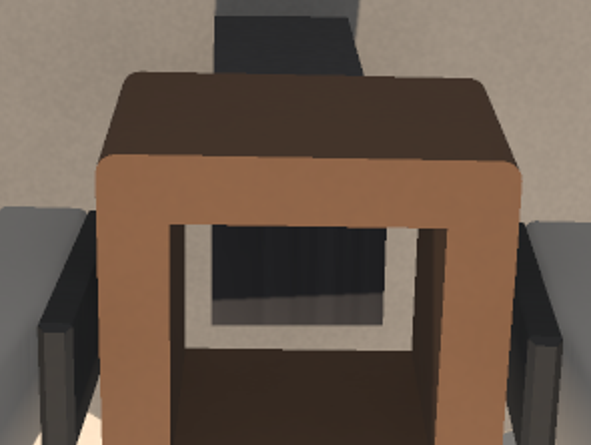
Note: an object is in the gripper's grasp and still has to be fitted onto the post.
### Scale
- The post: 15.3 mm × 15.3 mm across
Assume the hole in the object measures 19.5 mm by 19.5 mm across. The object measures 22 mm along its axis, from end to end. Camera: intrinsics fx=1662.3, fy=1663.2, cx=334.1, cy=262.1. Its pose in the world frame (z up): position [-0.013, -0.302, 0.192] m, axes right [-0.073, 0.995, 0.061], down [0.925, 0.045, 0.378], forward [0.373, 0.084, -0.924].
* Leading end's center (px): (301, 244)
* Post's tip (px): (298, 246)
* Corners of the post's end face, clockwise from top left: (210, 162), (389, 163), (382, 325), (211, 326)
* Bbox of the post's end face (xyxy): [210, 162, 389, 326]
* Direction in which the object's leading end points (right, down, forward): [-0.03, -0.37, 0.93]
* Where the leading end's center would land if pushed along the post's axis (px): (299, 224)
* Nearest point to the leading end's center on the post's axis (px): (301, 266)
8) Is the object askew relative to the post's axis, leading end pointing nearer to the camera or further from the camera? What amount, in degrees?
Further, 0.6°
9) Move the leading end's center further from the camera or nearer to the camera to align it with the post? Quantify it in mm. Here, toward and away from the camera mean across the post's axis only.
Further, 2.0 mm
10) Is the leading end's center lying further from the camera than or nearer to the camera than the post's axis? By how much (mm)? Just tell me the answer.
Nearer, 2.0 mm
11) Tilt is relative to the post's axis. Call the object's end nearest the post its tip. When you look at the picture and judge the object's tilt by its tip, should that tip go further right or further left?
The tip should go further left.
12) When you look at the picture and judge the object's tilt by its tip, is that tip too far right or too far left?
The tip is too far right.
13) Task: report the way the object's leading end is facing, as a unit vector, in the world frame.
[0.00, 0.03, -1.00]
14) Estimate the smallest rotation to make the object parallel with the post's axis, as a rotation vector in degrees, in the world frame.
[-2, 0, 0]
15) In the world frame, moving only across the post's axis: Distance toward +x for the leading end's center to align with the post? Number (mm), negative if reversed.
2.0
